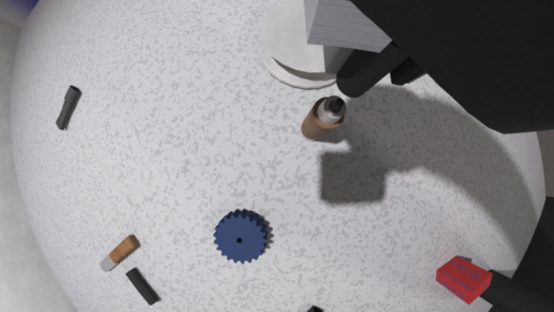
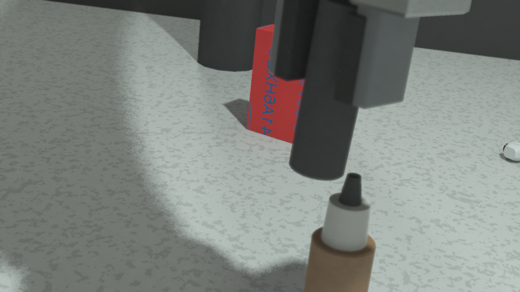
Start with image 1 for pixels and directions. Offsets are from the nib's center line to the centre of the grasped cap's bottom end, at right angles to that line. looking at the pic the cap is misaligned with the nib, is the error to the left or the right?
to the right
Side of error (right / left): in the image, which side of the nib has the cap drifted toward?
Right
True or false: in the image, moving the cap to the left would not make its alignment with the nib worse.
True
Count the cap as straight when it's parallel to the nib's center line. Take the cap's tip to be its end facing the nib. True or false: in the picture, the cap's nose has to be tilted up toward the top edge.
False
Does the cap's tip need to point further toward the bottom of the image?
Yes
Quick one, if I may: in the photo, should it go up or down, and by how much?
Down, 11.0 mm
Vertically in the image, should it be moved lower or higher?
Lower
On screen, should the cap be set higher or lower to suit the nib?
lower
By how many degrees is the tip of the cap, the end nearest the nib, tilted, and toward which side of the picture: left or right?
3° to the right
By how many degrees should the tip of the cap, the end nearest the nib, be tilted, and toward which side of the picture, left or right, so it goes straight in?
3° to the left
